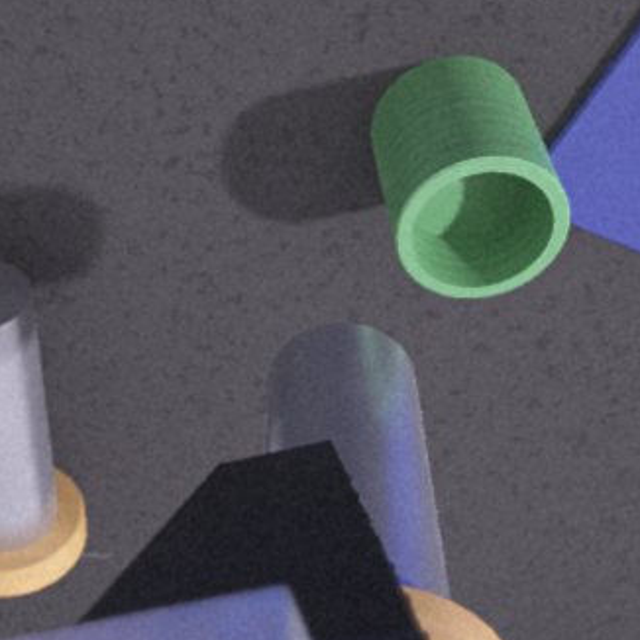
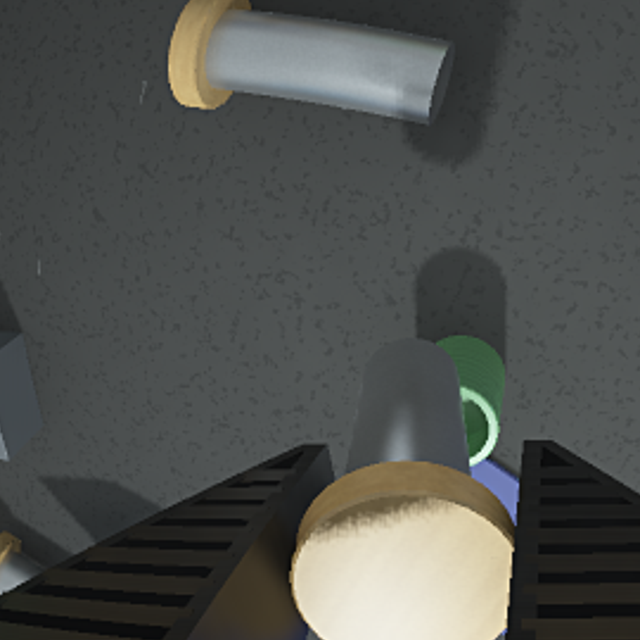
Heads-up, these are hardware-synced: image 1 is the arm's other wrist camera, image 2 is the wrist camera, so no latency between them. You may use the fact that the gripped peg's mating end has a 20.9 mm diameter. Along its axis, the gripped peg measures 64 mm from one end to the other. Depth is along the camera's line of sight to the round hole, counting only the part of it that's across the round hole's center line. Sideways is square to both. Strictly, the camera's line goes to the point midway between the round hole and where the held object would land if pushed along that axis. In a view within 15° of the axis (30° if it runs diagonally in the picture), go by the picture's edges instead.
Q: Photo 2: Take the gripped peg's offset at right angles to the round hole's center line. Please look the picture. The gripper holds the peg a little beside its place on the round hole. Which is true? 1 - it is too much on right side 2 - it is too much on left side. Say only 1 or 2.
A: 2
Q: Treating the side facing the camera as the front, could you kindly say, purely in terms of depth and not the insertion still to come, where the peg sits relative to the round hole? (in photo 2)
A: In front of it
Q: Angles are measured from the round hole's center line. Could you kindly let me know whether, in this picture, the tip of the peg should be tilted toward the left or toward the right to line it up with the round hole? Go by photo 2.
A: The tip should be tilted toward the right.
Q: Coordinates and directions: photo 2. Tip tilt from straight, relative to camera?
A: 5° away from the camera.
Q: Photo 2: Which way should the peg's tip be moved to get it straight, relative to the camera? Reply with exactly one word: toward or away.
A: toward
